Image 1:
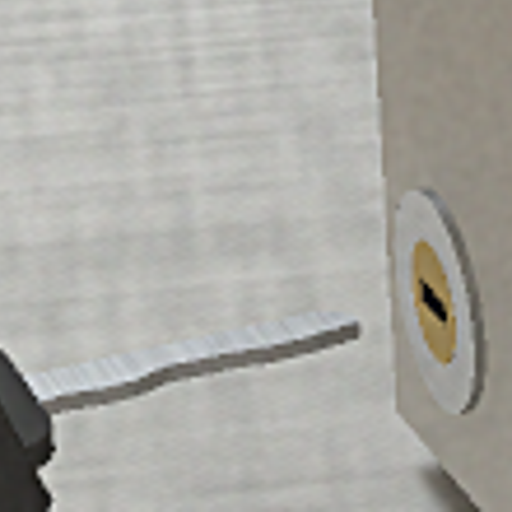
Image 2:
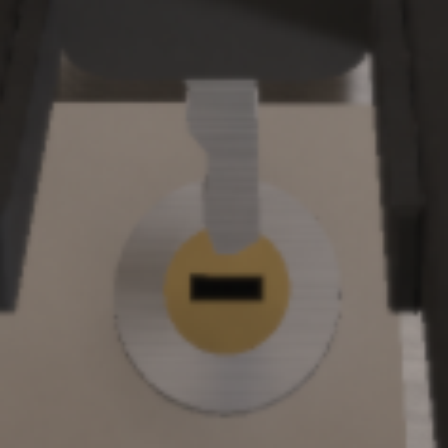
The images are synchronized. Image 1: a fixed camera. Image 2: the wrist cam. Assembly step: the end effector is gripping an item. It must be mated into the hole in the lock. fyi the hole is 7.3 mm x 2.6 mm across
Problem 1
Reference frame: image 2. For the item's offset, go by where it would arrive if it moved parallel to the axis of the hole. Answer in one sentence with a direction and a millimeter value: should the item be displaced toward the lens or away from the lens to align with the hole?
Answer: It should be displaced 0.7 mm toward the lens.
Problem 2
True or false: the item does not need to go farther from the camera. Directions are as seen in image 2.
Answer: True
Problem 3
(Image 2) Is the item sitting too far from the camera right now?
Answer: Yes
